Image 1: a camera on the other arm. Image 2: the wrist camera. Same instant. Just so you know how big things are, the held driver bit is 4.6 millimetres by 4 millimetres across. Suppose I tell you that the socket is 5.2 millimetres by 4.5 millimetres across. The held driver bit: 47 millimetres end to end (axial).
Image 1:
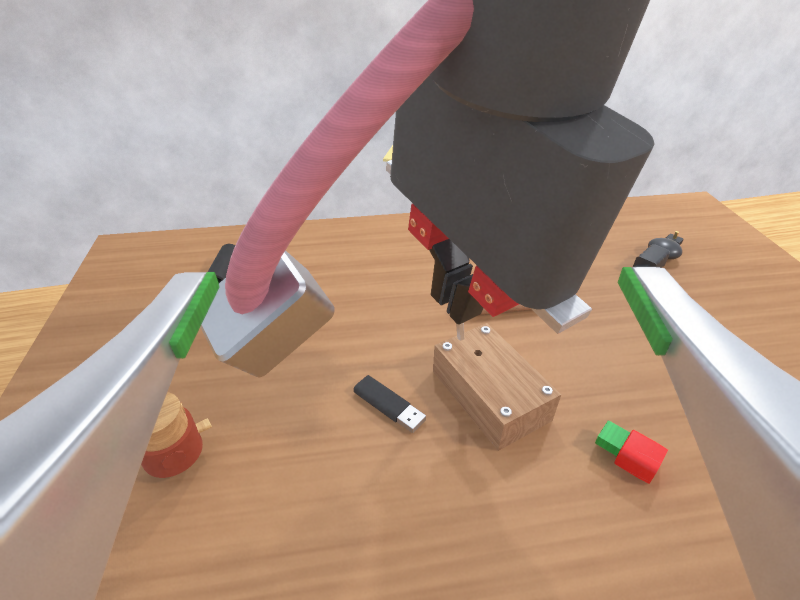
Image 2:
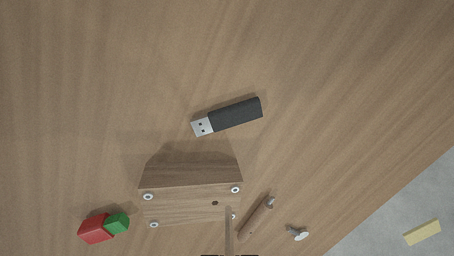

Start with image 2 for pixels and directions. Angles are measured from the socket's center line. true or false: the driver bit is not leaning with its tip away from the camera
false
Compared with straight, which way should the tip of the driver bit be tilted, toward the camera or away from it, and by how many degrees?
Toward the camera, 16.5°
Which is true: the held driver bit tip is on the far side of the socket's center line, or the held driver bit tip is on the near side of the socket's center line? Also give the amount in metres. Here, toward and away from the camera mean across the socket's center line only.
near side, 0.0075 m
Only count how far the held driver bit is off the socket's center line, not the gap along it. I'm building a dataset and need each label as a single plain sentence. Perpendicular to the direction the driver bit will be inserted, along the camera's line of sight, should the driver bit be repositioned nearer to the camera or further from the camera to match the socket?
It should be repositioned further from the camera.
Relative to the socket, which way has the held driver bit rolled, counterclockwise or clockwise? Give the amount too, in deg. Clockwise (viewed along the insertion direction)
Hard to tell from this view: somewhere between 7.0° counterclockwise and 43.0° counterclockwise. I'd look again from closer, or from another side.
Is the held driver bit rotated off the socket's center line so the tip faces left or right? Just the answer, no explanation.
right
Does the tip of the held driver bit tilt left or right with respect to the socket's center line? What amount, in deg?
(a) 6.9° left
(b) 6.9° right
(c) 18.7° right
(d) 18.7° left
b
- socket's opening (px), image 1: (478, 352)
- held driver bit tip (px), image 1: (461, 337)
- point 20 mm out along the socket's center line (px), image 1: (481, 328)
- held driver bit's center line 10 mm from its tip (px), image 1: (460, 328)
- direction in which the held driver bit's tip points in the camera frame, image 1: [0.14, 0.55, 0.82]
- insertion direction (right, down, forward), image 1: [0.00, 0.77, 0.64]
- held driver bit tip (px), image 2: (228, 207)
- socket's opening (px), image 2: (214, 203)
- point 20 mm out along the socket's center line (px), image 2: (218, 231)
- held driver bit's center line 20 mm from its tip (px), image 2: (228, 233)
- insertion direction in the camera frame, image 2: [-0.16, -0.51, 0.85]
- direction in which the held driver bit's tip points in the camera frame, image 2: [-0.01, -0.26, 0.97]
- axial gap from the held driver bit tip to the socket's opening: 0.0111 m
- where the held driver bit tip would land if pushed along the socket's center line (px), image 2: (225, 193)
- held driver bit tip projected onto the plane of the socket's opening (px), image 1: (459, 350)
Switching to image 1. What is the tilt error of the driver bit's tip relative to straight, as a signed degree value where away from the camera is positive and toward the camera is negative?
+17.1°
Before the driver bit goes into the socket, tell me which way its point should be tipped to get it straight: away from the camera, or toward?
Toward
